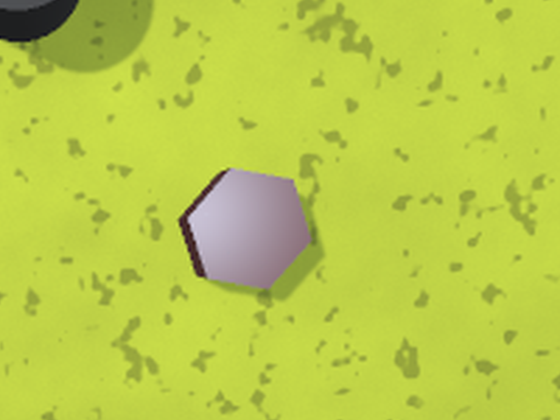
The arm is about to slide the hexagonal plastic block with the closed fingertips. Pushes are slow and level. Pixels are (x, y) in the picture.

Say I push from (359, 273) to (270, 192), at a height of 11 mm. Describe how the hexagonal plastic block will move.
It slides, and turns counterclockwise by about 40° (seen from above).
